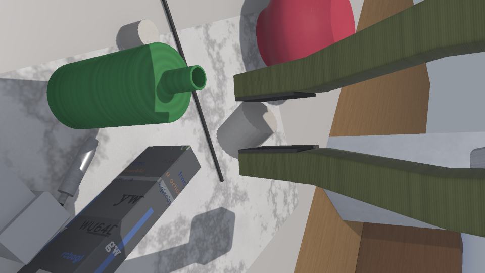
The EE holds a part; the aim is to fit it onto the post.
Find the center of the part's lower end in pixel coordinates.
[234, 142]
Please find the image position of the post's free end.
[198, 77]
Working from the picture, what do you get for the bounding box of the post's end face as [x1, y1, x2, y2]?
[190, 65, 206, 90]
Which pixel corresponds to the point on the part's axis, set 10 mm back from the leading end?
[249, 126]
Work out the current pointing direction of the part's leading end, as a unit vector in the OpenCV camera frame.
[-0.57, 0.57, 0.59]
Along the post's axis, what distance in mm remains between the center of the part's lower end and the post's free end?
15.5 mm
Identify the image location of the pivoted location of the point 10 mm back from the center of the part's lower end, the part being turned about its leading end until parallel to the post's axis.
[256, 141]
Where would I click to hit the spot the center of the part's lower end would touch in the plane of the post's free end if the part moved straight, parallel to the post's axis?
[202, 143]
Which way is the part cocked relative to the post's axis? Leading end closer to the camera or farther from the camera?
Farther
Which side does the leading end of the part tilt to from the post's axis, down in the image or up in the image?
Down
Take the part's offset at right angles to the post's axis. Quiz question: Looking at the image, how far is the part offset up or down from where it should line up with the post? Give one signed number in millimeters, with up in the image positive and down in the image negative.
-26.2 mm
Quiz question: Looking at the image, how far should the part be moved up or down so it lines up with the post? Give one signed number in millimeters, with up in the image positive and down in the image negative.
+26.2 mm
